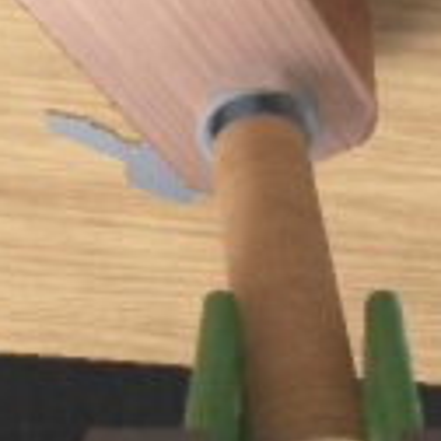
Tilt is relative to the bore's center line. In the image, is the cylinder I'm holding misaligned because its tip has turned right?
No

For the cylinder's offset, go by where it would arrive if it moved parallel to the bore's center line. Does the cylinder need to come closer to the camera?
No.

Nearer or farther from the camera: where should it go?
farther

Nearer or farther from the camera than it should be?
nearer
